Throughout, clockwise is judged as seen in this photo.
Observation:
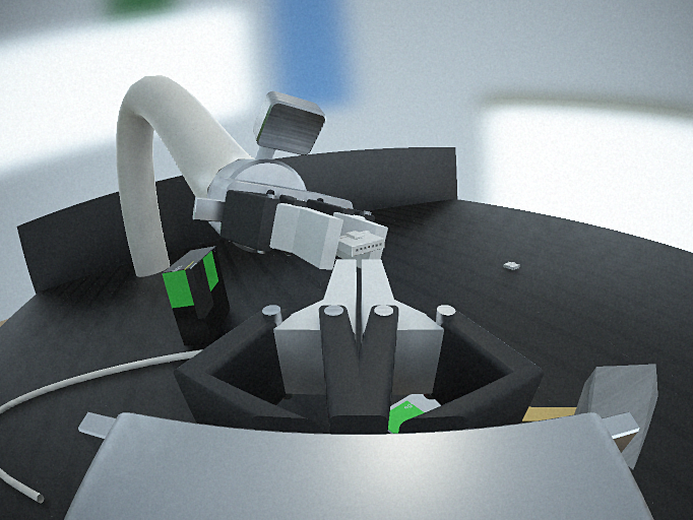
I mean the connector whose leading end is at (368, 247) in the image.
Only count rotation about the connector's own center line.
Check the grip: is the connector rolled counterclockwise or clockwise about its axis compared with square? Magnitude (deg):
18° counterclockwise

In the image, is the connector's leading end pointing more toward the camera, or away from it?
toward

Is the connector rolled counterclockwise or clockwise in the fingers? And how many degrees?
18° counterclockwise
